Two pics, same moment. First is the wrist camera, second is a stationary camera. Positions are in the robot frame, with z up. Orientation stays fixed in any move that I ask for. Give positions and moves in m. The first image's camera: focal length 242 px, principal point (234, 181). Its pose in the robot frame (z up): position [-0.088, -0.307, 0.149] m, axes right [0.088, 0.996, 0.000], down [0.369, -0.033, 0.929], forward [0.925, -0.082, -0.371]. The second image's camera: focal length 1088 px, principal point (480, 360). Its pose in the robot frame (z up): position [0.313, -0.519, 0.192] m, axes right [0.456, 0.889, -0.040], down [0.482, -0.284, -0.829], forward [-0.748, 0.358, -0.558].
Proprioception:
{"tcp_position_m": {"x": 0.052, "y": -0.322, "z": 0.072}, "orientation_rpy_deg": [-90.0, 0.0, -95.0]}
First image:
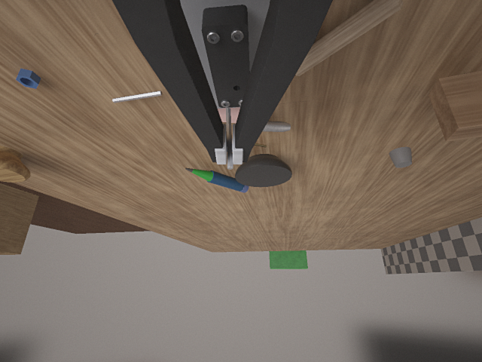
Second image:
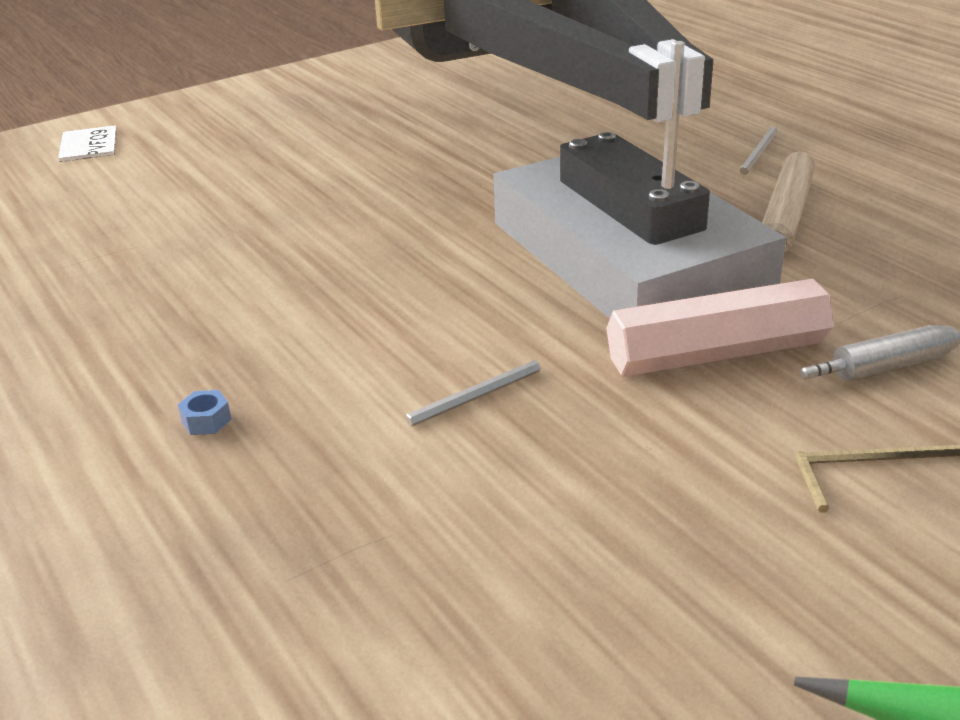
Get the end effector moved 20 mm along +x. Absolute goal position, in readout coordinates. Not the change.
{"x": 0.072, "y": -0.322, "z": 0.072}
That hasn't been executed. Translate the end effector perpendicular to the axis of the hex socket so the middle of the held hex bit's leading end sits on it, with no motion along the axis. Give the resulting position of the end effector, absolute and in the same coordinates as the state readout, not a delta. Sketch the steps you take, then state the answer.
Now at {"x": 0.052, "y": -0.322, "z": 0.072}
Move by {"x": -0.015, "y": 0.007, "z": 0.000}
x: 0.052 - 0.015 = 0.037
y: -0.322 + 0.007 = -0.315
z: 0.072 + 0.000 = 0.072
Answer: {"x": 0.037, "y": -0.315, "z": 0.072}
